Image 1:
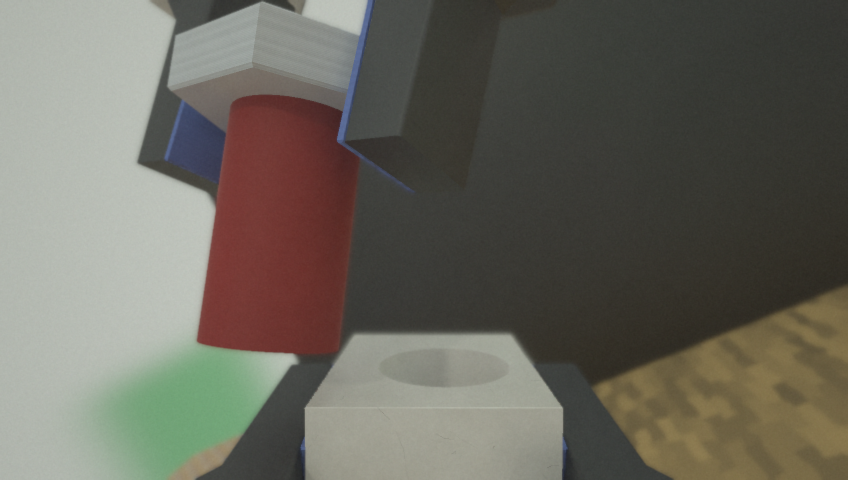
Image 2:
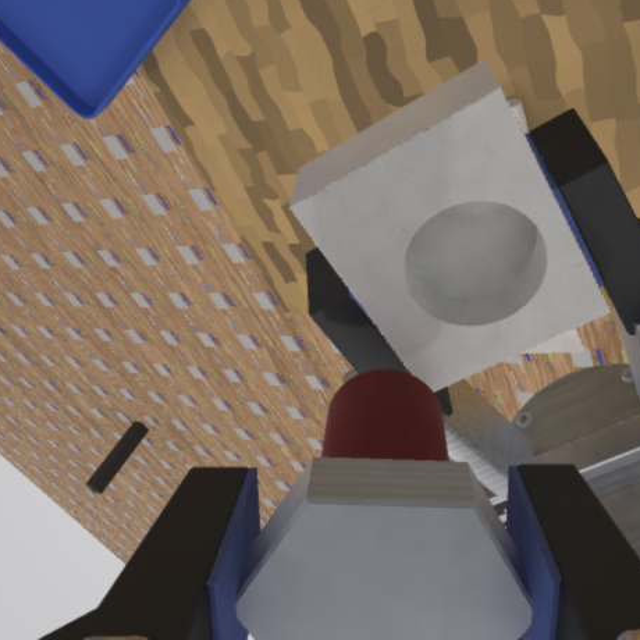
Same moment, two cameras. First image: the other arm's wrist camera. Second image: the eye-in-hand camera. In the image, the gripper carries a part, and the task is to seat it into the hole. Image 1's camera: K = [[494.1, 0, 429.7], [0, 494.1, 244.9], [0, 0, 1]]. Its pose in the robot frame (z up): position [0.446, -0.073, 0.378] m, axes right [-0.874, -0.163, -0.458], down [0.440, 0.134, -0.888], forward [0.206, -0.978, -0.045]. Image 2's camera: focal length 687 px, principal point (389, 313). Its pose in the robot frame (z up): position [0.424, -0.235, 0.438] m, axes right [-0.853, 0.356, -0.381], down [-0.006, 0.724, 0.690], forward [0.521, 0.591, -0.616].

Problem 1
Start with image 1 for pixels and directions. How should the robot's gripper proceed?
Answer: Tilt the part's rear end 6° left and 9° toward the camera, pivoting on its tip. Move the part 30.2 mm right and 12.5 mm away from the camera. Then guide it straight in.
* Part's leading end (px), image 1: (270, 345)
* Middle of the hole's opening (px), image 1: (444, 365)
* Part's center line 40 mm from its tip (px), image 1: (300, 106)
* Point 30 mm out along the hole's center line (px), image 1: (444, 210)
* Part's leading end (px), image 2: (384, 420)
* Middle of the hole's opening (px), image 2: (475, 267)
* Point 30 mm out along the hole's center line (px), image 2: (501, 374)
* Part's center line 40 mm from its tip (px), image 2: (385, 576)
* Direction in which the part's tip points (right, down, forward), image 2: [-0.01, -0.38, 0.92]
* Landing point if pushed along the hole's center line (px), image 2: (384, 392)
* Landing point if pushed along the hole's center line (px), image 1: (271, 395)
